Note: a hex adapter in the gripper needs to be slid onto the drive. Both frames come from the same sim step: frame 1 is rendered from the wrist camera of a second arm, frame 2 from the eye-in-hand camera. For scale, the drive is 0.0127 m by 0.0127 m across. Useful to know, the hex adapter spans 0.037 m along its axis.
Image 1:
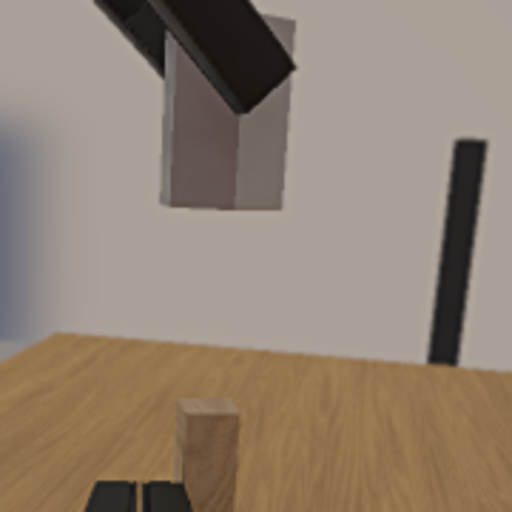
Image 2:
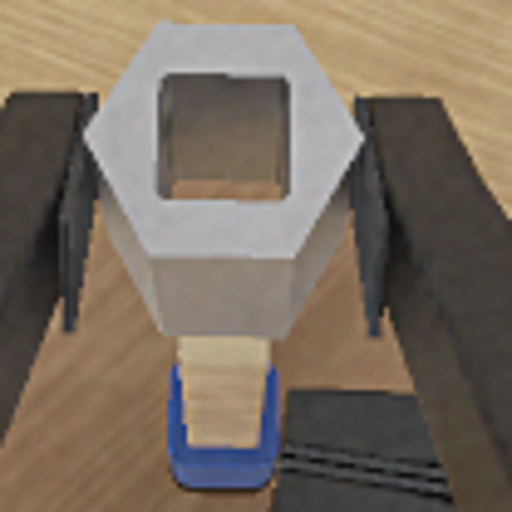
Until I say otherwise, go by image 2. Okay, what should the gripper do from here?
It's lined up and straight, so push it straight on.
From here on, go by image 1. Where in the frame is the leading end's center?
[219, 207]
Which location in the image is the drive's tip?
[208, 405]
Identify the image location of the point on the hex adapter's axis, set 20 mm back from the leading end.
[224, 111]
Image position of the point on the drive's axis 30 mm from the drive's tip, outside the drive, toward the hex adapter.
[215, 275]
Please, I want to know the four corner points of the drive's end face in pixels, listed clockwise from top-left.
[176, 397], [228, 397], [241, 413], [186, 413]
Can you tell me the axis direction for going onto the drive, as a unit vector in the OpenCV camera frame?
[-0.04, 0.97, 0.24]
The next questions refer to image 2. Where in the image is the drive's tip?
[224, 317]
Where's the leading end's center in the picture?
[225, 235]
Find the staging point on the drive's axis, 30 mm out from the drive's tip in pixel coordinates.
[224, 264]
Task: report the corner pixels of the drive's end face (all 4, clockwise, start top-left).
[180, 271], [269, 273], [269, 363], [178, 361]
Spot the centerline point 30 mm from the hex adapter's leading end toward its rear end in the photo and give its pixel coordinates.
[223, 159]
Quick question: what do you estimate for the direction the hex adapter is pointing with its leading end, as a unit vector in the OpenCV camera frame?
[0.00, 0.46, 0.89]
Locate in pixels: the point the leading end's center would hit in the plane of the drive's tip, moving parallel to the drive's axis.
[224, 318]
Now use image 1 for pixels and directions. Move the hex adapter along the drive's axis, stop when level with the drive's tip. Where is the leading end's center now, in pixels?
[207, 405]
